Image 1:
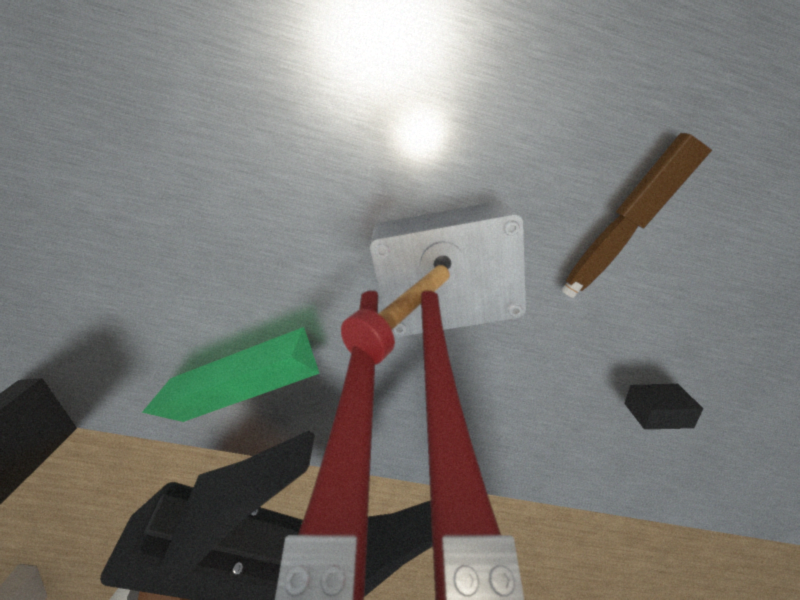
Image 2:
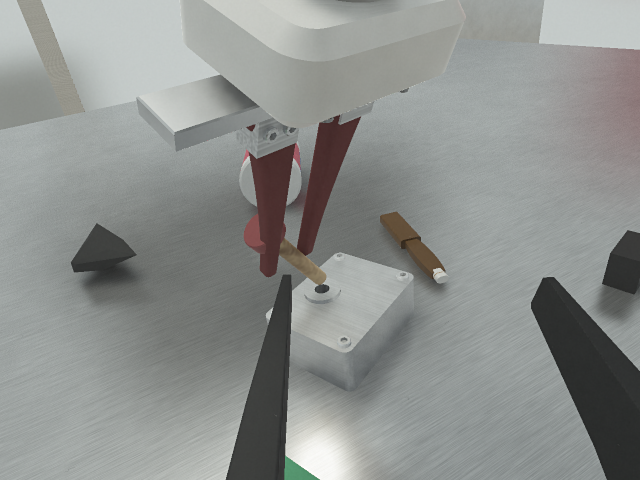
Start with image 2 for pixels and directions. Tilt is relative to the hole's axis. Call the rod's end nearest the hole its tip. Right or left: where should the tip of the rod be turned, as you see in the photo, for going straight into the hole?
left

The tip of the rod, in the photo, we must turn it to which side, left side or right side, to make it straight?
left

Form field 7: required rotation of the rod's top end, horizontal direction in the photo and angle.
Right, 24°

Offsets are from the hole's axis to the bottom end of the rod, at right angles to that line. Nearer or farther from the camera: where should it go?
farther

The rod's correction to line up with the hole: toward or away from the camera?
Away

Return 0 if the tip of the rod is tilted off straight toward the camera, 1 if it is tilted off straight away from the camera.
1

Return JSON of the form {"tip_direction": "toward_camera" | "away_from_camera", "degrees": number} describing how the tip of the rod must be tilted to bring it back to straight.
{"tip_direction": "toward_camera", "degrees": 26}
